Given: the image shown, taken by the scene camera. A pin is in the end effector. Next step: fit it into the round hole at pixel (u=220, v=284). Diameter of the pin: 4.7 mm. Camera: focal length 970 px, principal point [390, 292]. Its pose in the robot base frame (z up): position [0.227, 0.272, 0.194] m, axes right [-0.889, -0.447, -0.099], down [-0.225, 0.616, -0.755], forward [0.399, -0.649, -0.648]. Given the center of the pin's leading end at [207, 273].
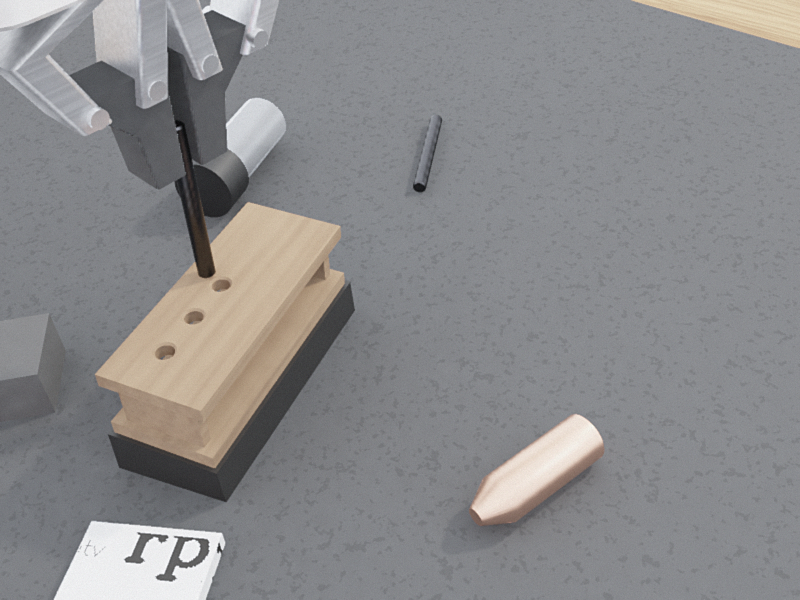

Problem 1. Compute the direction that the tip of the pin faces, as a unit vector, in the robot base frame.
[0.04, 0.04, -1.00]
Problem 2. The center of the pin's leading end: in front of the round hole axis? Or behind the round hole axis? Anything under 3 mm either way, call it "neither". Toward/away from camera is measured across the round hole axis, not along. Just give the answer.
behind
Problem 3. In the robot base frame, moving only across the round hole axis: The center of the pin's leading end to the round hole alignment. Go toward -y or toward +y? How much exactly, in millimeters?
+y, 1.7 mm
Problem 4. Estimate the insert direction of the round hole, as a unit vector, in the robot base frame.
[0.08, 0.00, -1.00]
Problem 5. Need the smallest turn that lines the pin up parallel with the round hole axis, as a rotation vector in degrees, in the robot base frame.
[-2, -3, 0]
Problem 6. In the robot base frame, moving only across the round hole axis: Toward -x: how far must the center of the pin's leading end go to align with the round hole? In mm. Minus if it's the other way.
5.4
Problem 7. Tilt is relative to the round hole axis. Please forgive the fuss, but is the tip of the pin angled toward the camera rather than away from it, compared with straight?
Yes
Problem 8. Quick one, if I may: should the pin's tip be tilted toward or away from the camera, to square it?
Away
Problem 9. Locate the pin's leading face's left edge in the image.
[199, 275]
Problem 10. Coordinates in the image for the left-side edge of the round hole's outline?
[211, 285]
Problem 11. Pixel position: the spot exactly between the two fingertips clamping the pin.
[178, 160]
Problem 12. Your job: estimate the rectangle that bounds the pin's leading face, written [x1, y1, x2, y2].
[199, 269, 214, 278]
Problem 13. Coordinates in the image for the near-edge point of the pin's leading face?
[207, 278]
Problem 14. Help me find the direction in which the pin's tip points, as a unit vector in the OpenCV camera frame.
[0.05, 0.77, 0.64]
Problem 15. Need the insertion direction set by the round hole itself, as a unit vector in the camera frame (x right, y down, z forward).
[0.03, 0.74, 0.68]
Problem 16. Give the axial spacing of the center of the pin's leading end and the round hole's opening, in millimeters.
0.3 mm
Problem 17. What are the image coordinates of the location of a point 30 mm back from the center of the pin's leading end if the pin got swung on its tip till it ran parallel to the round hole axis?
[188, 181]
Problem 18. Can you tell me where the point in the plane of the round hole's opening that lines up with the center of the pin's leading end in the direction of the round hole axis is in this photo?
[207, 274]
